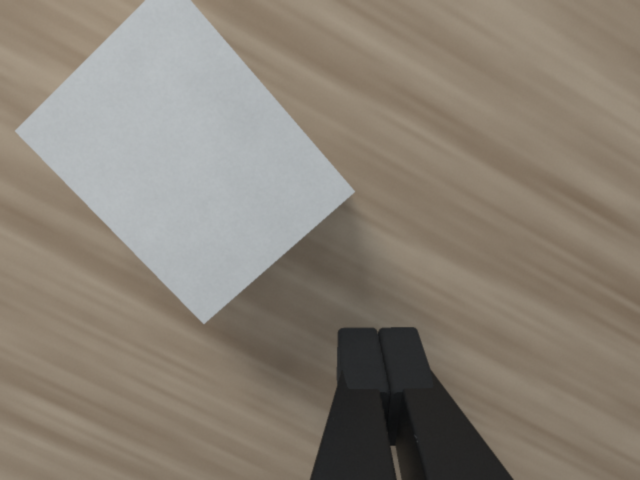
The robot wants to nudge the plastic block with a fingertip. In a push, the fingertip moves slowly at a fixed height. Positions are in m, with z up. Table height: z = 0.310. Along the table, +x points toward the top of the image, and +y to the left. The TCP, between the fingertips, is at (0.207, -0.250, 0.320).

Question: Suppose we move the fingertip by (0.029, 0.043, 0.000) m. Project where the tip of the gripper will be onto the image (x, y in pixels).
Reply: (209, 247)

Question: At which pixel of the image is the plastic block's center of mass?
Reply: (207, 163)

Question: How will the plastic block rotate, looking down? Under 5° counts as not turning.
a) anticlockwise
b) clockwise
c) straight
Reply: b
